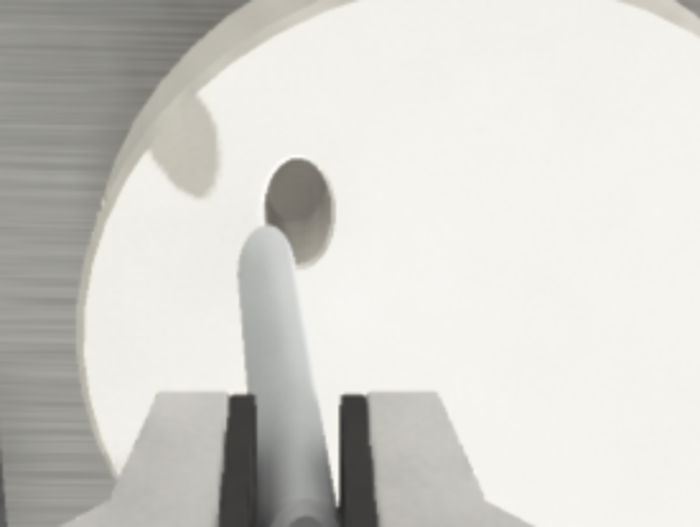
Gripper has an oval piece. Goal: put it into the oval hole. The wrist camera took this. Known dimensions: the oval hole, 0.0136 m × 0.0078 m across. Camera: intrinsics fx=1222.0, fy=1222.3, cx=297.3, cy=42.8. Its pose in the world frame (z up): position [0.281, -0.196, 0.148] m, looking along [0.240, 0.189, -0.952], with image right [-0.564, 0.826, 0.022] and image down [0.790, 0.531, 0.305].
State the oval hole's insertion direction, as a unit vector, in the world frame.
[0.00, 0.00, -1.00]
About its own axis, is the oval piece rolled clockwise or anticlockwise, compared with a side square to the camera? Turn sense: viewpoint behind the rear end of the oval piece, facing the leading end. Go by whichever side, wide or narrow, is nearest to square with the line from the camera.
Clockwise
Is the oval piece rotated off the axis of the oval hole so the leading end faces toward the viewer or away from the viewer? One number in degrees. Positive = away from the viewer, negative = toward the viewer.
0
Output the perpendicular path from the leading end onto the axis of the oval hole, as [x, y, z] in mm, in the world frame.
[-5.4, 0.7, 0.0]
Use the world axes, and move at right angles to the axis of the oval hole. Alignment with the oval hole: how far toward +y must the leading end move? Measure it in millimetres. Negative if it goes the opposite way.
0.7
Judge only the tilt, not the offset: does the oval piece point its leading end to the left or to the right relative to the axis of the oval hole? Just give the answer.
Left
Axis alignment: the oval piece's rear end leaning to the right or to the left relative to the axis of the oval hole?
Right
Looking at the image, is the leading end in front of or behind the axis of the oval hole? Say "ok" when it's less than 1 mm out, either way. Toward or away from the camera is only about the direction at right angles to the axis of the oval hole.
Behind
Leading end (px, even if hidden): (265, 271)
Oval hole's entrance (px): (297, 213)
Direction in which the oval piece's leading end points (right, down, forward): [-0.09, -0.31, 0.95]
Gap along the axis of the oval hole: 6.0 mm
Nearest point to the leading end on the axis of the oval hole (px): (298, 237)
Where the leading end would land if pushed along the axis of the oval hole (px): (265, 245)
